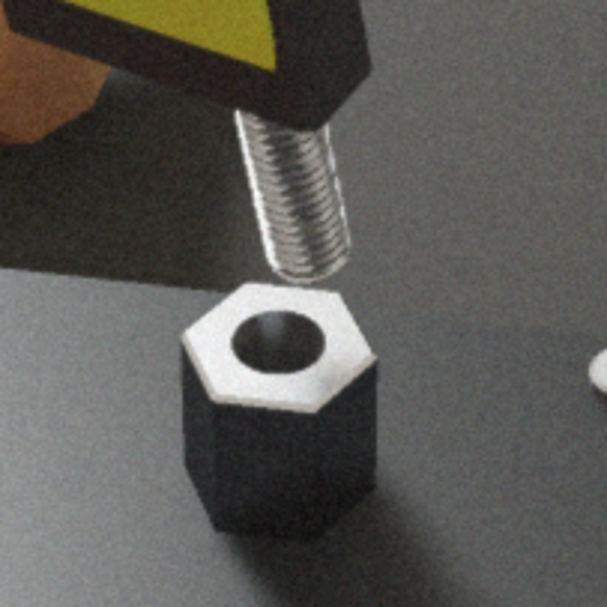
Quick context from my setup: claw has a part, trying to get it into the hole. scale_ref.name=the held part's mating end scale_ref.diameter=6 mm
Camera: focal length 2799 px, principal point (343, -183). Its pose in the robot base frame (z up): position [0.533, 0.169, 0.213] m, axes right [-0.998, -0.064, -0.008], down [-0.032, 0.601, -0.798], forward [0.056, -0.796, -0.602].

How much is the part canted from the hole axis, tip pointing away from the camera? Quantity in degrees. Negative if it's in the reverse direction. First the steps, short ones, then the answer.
If it were straight, the part would be seen about 49° from end-on
It's seen about 46° from end-on
Its tail end leans 49 - 46 = 3° towards the camera, so its tip points away from the camera
Answer: 3
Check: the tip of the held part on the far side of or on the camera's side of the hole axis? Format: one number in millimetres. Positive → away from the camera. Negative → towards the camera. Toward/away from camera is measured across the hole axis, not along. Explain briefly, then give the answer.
Tip at (310, 255), hole at (278, 342)
Gap along the axis ≈ 6.7 mm
Pushed straight in, it lands at (310, 326)
Its miss has a component of 15.4 px away from the camera
Scale that way ≈ 9.49 px/mm
Offset = 15.4 / 9.49 = 1.6 mm
Answer: 1.6
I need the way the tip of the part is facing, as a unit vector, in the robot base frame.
[-0.14, 0.02, -0.99]
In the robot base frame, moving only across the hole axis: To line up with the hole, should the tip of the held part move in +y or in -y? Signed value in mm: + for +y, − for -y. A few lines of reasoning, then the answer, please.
Move right ≈ -2.3 mm, along [-1.00, -0.08, -0.02]
Move away from the camera ≈ -1.6 mm, along [0.08, -0.99, -0.09]
y: -2.3 × -0.08 + -1.6 × -0.99 = 1.8 mm
Answer: 1.8
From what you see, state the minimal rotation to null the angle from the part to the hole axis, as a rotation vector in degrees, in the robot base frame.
[4, -8, -1]
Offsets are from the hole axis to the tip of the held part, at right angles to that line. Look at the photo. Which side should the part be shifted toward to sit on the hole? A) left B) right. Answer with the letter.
A
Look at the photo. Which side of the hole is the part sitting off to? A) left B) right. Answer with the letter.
B
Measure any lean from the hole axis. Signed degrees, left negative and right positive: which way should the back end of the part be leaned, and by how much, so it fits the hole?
+9°
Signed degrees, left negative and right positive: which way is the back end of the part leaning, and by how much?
-9°
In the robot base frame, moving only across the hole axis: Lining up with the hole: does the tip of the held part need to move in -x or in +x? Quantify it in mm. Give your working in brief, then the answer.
Move right ≈ -2.3 mm, along [-1.00, -0.08, -0.02]
Move away from the camera ≈ -1.6 mm, along [0.08, -0.99, -0.09]
x: -2.3 × -1.0 + -1.6 × 0.08 = 2.2 mm
Answer: +x, 2.2 mm
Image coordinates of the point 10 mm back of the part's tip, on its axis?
(288, 151)
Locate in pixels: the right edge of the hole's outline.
(326, 341)
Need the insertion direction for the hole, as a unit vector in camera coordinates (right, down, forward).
[-0.01, 0.85, 0.52]
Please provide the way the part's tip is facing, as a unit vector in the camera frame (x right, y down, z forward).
[0.15, 0.80, 0.58]
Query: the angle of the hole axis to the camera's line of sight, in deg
48°
